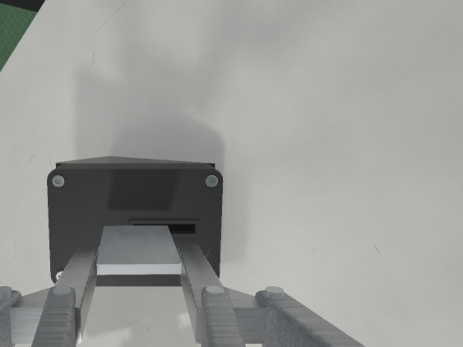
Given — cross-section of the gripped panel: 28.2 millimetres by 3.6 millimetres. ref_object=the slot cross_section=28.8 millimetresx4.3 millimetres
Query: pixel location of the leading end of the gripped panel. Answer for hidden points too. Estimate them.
x=135, y=229
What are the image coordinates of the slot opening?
x=164, y=229
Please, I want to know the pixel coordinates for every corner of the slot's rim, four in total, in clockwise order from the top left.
x=133, y=224, x=195, y=224, x=194, y=233, x=133, y=233
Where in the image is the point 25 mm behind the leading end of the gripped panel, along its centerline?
x=137, y=245
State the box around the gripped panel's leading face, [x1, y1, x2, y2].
[103, 225, 167, 233]
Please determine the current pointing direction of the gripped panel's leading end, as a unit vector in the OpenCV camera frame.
[-0.03, -0.18, 0.98]
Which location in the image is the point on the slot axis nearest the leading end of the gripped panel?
x=165, y=235
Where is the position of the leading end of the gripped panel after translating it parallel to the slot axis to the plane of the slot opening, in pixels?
x=135, y=224
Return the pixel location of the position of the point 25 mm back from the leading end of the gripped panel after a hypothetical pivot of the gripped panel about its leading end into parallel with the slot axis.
x=135, y=246
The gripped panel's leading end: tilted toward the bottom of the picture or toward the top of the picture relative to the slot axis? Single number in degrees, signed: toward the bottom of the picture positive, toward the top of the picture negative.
0
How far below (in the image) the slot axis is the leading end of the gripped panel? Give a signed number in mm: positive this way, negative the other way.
-2.5
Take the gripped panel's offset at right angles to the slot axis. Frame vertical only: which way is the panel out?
Toward the top
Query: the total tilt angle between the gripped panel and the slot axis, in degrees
2
